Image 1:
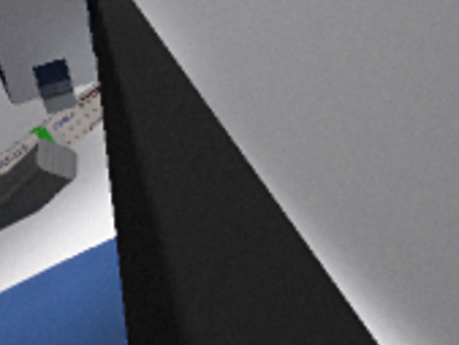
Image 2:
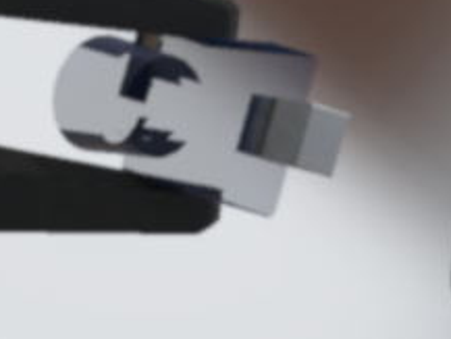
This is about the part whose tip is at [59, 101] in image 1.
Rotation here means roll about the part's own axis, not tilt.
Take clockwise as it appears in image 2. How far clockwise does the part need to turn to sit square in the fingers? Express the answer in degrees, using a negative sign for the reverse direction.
-14
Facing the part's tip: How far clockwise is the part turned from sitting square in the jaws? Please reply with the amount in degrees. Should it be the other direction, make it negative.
14
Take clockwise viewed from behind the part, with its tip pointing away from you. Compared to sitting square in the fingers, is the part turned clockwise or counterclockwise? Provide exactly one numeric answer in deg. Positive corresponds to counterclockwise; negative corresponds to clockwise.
14
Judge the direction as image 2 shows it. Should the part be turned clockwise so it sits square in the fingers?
no
